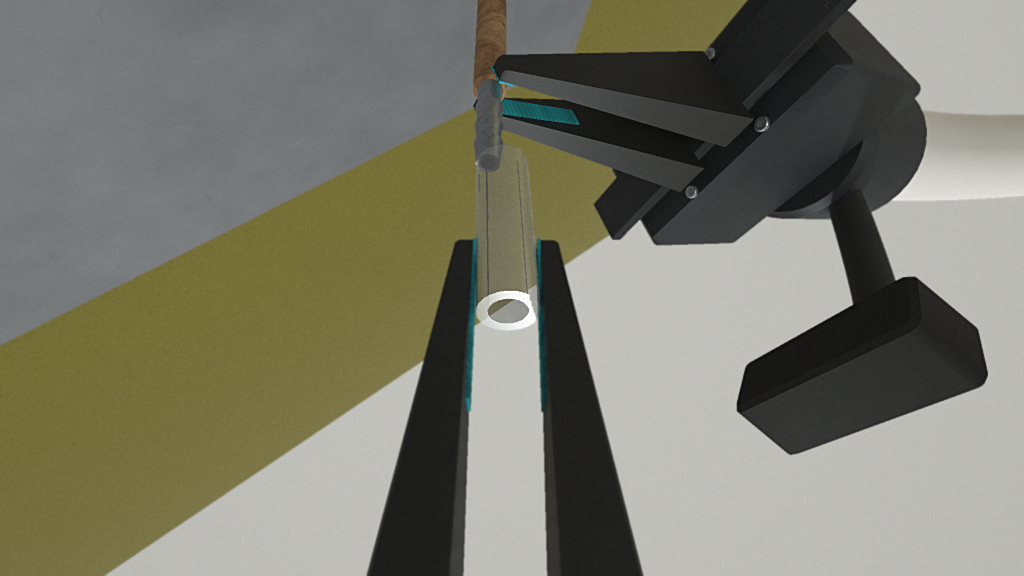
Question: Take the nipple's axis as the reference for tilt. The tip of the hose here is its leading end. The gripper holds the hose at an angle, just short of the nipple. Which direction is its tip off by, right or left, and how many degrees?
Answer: Left, 2 degrees

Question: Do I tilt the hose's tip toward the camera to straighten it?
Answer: Yes.

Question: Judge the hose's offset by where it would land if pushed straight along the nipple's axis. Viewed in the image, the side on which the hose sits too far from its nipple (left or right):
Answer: Right
